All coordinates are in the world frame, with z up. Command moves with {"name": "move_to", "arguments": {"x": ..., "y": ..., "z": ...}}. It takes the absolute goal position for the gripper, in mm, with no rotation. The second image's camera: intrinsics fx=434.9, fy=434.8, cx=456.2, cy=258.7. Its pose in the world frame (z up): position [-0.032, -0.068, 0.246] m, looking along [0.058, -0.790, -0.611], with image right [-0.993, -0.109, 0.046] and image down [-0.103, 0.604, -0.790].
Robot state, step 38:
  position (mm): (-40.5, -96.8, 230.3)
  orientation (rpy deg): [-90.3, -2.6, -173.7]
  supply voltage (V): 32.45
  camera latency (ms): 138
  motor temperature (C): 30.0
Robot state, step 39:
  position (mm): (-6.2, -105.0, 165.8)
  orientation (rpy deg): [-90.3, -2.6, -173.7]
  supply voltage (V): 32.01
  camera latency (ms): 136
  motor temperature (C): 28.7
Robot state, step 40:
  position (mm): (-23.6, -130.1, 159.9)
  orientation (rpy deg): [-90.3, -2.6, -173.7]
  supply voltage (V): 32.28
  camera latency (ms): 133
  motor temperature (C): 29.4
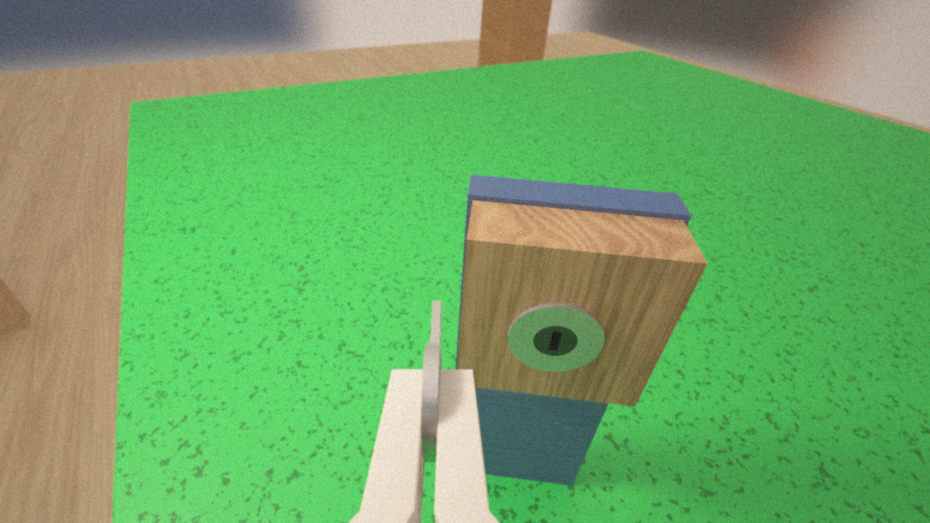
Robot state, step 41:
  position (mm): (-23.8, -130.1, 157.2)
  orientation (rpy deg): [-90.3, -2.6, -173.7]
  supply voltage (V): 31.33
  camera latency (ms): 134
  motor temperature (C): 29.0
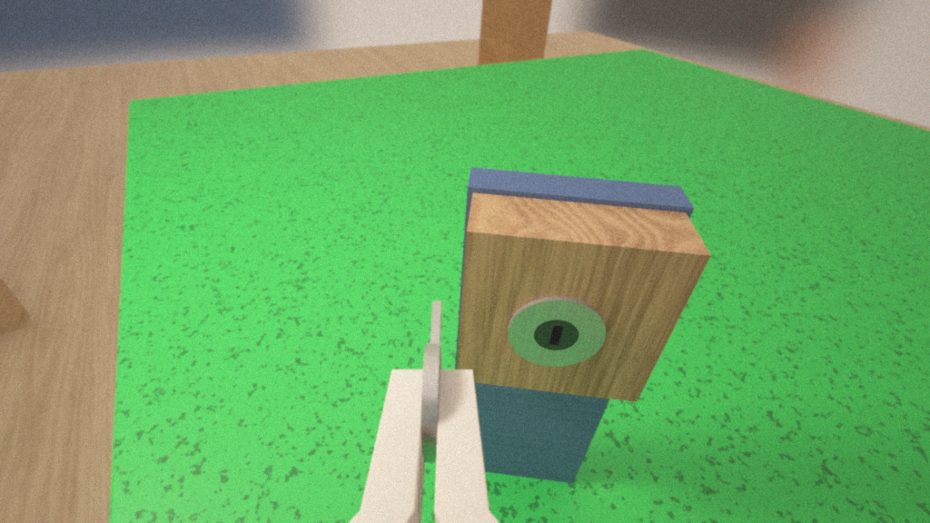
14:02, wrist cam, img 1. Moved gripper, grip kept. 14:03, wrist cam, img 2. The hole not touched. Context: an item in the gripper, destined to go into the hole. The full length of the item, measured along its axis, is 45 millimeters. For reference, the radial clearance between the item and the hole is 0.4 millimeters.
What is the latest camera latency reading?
134 ms
